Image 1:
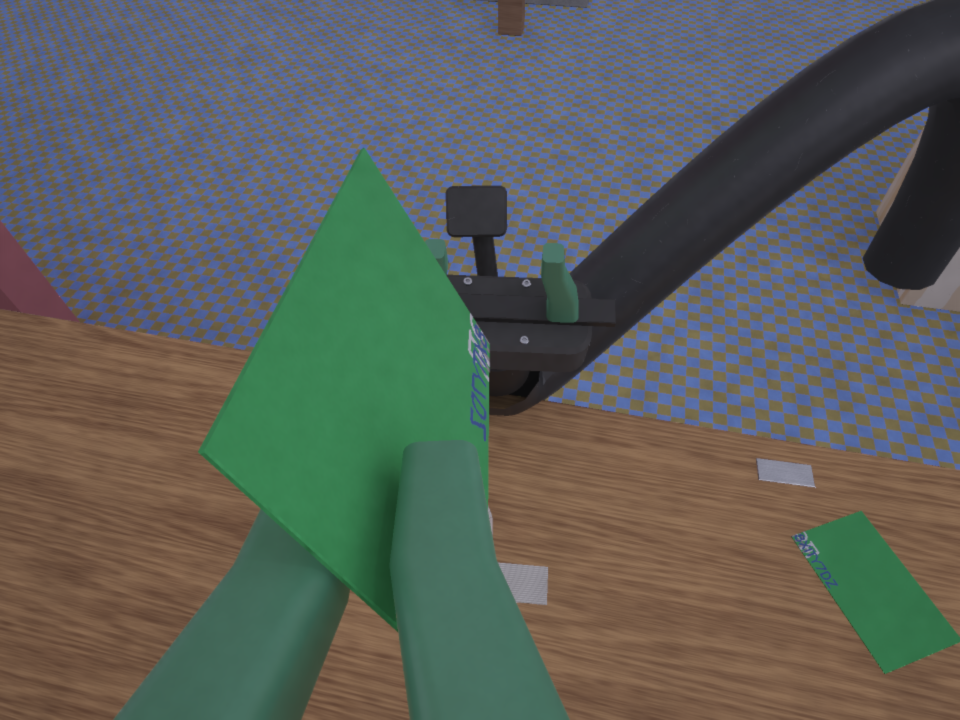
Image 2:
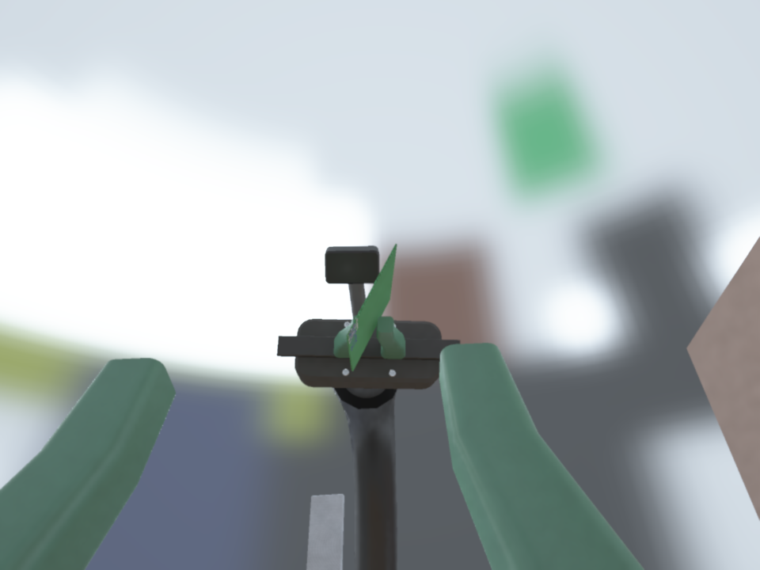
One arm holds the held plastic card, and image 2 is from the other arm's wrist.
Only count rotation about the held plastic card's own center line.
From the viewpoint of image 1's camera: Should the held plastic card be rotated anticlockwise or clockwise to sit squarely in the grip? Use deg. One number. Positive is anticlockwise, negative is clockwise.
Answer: -26
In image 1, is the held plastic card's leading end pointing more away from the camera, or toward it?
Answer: away
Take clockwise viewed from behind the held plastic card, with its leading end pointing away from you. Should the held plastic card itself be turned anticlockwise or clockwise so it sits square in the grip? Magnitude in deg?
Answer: 26° clockwise
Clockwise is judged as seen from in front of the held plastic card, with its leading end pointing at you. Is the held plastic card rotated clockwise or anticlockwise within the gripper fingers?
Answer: clockwise
